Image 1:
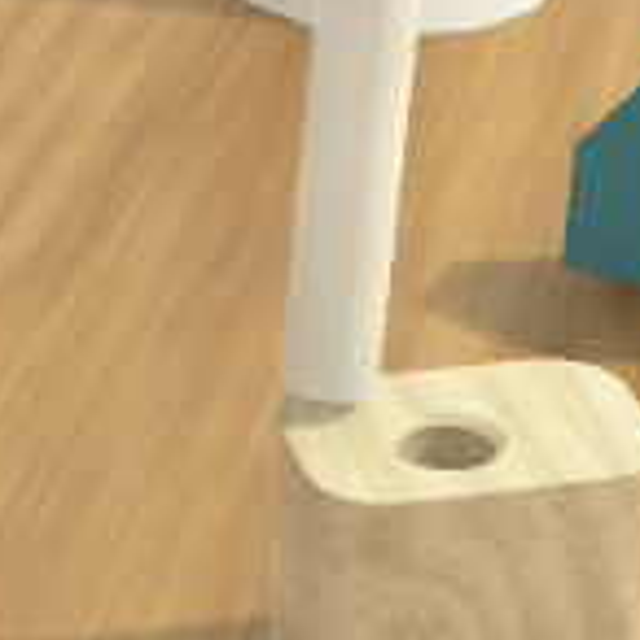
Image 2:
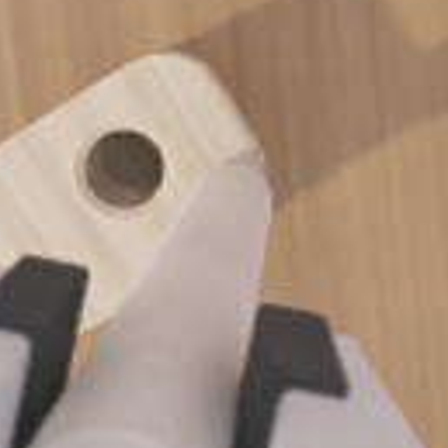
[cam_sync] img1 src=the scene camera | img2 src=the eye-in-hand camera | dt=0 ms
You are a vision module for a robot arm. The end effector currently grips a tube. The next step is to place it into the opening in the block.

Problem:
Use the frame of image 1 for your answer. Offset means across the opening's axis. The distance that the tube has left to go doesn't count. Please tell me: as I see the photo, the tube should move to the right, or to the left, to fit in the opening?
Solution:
To the right
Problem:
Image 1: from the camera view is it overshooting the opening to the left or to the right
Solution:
to the left
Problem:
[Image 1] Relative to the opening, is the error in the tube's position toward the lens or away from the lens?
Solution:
Away from the lens
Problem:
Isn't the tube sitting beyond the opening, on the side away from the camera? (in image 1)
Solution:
Yes
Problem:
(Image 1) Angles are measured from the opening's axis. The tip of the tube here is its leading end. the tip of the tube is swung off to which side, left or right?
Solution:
left
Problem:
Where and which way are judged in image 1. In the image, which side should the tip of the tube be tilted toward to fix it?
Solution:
Right
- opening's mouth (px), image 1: (446,440)
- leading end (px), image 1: (328,379)
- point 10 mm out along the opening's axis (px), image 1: (448,372)
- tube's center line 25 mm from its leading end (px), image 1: (346,209)
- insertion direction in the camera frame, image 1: [-0.02, 0.91, 0.42]
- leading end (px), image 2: (231,202)
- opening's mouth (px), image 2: (124,170)
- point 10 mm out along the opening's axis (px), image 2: (118,177)
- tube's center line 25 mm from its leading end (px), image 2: (220,232)
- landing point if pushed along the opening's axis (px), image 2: (231,199)
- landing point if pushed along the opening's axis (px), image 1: (327,402)
